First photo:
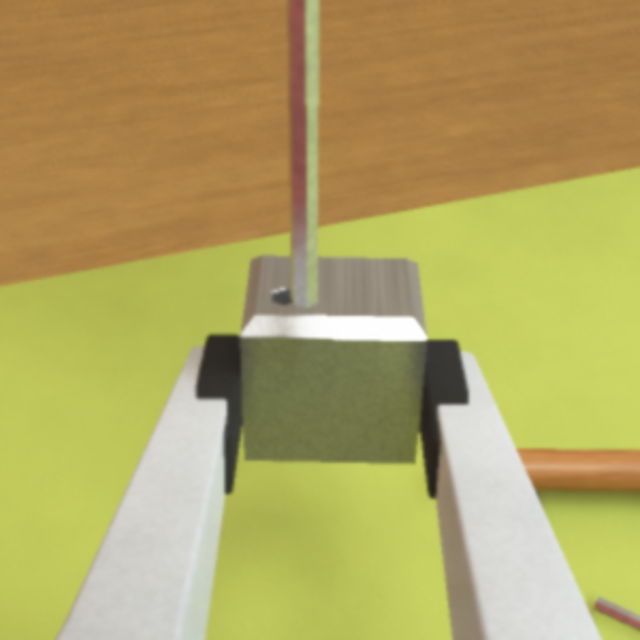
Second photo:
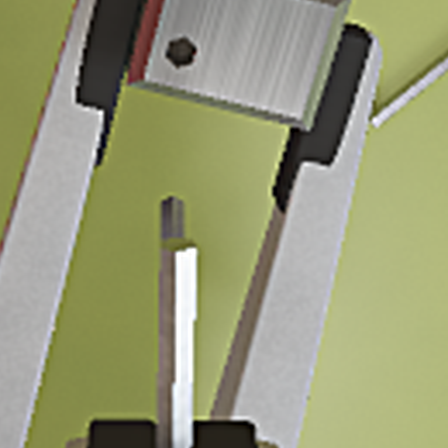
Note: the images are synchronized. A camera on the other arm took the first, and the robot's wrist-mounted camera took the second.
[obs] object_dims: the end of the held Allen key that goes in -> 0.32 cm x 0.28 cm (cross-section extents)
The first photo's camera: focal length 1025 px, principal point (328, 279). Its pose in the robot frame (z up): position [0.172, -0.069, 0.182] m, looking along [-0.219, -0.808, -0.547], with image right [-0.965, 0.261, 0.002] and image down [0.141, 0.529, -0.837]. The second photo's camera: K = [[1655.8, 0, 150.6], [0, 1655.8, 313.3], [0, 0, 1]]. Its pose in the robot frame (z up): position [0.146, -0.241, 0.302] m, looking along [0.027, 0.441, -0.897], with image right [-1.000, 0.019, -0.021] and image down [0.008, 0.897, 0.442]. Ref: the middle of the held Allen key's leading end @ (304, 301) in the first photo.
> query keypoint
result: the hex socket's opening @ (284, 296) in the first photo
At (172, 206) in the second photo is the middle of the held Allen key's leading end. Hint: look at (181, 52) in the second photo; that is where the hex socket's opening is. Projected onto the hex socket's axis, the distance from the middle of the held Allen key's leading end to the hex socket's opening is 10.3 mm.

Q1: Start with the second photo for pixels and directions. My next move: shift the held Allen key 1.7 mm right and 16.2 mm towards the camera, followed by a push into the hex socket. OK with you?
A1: Not yet. Roll the held Allen key 14° clockwise, as seen from its tail end. Then make that move, and guide it straight in.
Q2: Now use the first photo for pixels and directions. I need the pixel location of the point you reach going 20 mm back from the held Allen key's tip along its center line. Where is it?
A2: (303, 140)
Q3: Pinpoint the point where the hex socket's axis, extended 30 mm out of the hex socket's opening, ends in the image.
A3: (284, 84)
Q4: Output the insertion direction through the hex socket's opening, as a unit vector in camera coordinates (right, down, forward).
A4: [-0.02, 0.84, 0.55]
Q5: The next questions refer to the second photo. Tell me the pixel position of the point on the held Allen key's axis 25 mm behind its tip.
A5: (172, 292)
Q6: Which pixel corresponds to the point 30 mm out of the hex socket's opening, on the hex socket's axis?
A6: (184, 138)
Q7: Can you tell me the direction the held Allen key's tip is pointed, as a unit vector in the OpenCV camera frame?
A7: [0.01, -0.43, 0.90]
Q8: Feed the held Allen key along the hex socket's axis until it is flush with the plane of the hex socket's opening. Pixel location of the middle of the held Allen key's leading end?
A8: (171, 175)
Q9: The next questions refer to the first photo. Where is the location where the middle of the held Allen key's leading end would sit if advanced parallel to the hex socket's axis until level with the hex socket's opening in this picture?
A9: (303, 371)
